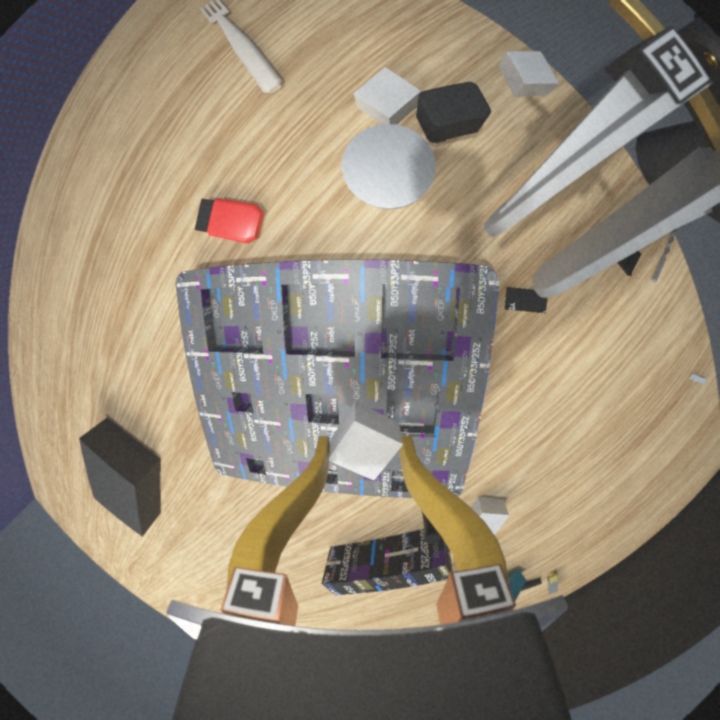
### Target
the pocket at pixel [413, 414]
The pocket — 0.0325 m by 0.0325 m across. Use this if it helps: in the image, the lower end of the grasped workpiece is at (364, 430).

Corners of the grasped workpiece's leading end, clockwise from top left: (355, 400), (398, 422), (372, 456), (331, 437)
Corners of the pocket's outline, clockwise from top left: (390, 391), (440, 393), (434, 435), (388, 433)
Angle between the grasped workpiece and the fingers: 0°
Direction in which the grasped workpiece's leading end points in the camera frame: [0.00, -0.34, 0.94]
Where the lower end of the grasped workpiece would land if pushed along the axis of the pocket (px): (369, 405)
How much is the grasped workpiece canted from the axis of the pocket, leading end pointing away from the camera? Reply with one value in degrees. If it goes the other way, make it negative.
1
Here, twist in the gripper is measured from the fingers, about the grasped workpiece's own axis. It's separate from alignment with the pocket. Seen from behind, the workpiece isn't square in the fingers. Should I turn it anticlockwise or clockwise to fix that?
anticlockwise
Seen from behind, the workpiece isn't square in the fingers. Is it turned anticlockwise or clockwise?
clockwise
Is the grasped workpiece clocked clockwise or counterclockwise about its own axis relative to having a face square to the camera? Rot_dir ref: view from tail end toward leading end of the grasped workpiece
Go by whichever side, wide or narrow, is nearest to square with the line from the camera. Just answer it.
Clockwise
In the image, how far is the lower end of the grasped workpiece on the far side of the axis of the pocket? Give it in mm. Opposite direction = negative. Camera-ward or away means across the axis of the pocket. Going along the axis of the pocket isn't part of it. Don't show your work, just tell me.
-5.4
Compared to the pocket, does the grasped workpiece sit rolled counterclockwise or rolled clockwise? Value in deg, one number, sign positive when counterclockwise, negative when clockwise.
-30
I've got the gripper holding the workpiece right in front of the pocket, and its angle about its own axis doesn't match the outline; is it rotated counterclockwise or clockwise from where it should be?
It's rotated 30° clockwise from where it should be.
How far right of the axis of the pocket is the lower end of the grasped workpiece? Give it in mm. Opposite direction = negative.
-29.8
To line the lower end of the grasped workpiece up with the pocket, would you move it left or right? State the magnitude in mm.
29.8 mm right
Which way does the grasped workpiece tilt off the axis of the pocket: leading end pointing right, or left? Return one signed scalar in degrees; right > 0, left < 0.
-7
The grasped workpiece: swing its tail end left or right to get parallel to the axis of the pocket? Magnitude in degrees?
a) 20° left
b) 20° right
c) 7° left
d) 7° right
c
